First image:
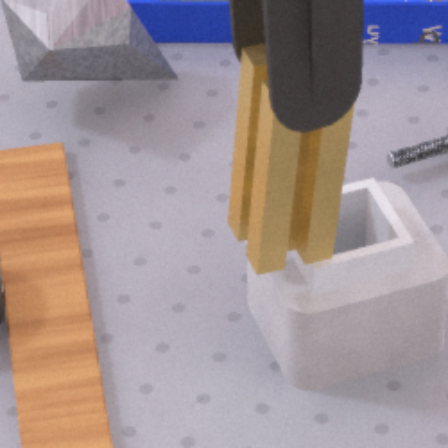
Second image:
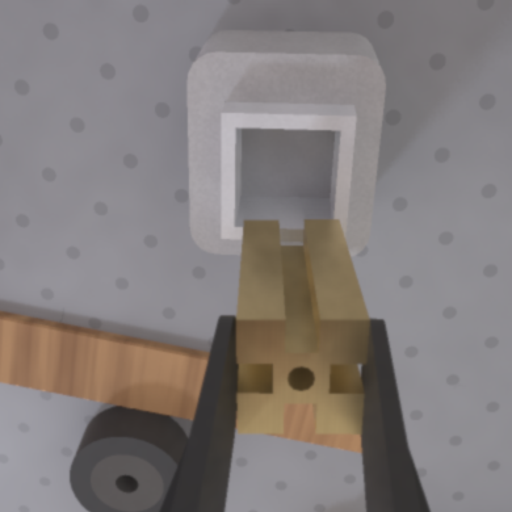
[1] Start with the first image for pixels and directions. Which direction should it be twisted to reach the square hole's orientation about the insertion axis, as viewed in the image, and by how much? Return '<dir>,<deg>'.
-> clockwise,2

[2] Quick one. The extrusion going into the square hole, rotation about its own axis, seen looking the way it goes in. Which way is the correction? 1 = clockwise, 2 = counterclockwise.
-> 1

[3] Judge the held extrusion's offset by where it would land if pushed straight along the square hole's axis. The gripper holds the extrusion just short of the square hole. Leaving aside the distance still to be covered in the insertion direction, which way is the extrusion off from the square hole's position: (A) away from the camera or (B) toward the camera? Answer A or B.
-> B

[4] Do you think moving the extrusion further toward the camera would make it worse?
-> Yes

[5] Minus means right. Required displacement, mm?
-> -16 mm

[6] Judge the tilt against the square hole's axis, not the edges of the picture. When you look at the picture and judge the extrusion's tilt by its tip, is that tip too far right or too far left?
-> The tip is too far left.

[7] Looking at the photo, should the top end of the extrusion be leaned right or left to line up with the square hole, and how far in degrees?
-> Left, 5°

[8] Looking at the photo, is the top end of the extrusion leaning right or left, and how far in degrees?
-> Right, 5°
